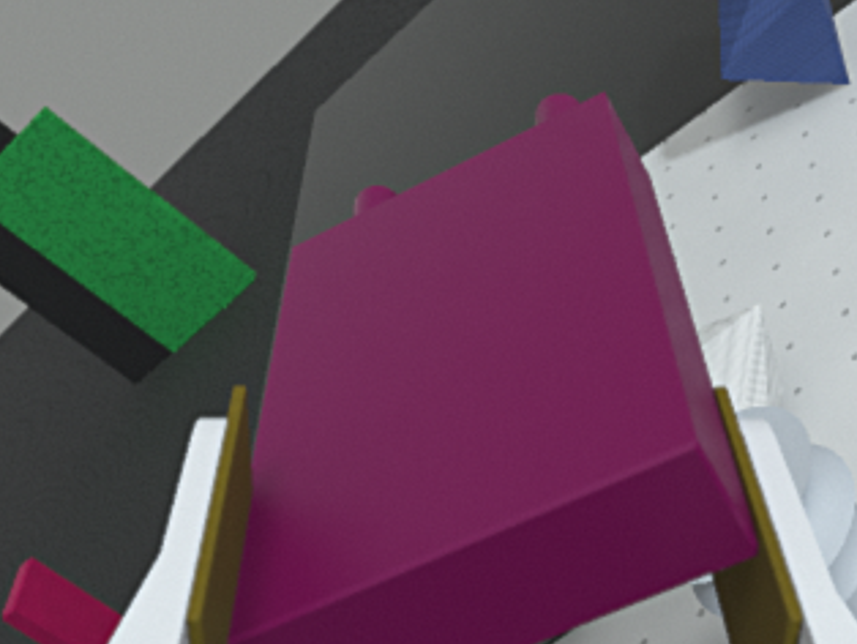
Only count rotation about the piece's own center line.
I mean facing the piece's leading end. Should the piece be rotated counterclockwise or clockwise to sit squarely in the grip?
counterclockwise
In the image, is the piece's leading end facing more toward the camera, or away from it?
away
